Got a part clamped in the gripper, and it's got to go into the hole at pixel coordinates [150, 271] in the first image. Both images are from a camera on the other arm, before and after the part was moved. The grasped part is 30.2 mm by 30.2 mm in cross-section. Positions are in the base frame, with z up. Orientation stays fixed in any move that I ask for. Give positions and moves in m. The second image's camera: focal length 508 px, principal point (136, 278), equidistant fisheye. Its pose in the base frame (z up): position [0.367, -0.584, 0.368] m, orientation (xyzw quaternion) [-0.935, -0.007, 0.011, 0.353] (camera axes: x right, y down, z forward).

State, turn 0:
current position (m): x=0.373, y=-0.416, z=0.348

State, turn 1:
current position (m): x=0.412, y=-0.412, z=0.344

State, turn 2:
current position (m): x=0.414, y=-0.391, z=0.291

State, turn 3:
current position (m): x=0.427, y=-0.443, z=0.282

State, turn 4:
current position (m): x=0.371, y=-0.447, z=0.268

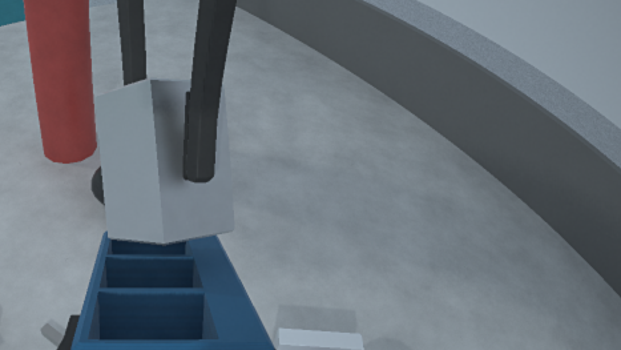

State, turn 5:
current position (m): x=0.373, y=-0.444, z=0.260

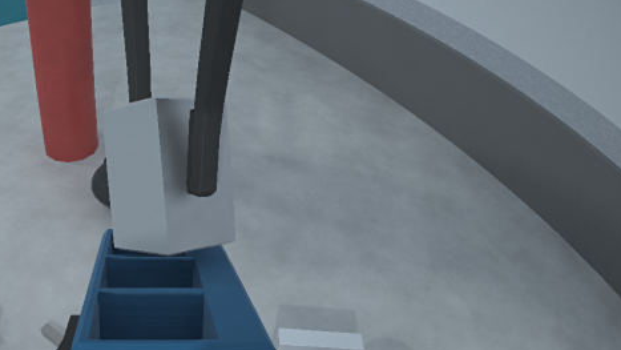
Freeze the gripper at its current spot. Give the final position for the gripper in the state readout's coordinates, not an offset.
x=0.373, y=-0.444, z=0.260
